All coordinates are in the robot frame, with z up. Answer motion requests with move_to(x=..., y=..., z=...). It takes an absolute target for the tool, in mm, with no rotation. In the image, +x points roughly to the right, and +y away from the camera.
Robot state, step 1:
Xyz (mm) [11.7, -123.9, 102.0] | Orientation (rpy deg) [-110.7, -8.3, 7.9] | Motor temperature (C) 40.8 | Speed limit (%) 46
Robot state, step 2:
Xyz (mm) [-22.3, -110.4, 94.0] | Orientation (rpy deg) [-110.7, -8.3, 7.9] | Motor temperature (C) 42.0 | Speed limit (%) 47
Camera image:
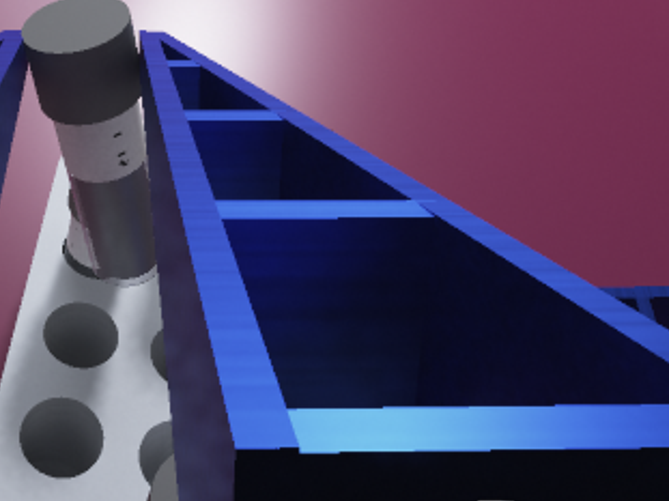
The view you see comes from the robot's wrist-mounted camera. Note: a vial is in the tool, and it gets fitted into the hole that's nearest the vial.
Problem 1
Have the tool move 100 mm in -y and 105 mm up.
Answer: move_to(x=-22.3, y=-210.4, z=199.0)
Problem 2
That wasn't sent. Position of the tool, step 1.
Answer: [11.7, -123.9, 102.0]
